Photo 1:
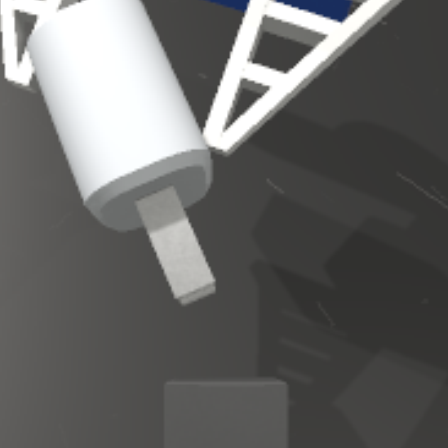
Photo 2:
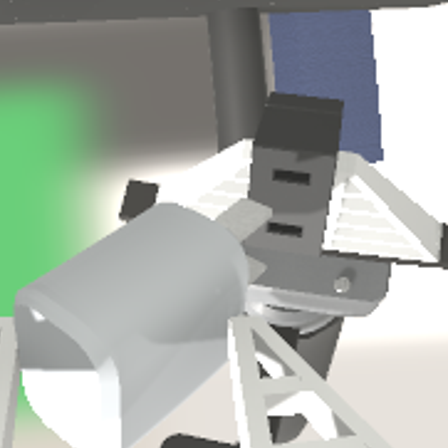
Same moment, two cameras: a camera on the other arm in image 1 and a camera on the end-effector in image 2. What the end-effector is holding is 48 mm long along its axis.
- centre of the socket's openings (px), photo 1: (225, 379)
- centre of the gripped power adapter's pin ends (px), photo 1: (198, 295)
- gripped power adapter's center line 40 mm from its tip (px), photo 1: (106, 78)
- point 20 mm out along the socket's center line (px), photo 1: (226, 251)
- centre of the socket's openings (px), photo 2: (288, 203)
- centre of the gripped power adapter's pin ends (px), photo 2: (255, 233)
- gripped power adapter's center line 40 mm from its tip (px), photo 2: (99, 357)
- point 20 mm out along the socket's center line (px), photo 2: (272, 265)
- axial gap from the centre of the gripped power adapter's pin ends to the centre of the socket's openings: 13.1 mm
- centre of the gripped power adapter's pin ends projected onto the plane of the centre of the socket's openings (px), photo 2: (267, 195)
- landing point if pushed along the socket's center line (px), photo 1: (197, 378)
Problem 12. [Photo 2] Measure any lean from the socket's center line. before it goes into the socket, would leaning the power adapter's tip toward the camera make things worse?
yes
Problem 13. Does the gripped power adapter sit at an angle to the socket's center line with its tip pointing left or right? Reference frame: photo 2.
right
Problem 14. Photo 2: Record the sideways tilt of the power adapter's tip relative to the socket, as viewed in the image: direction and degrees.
Right, 24°
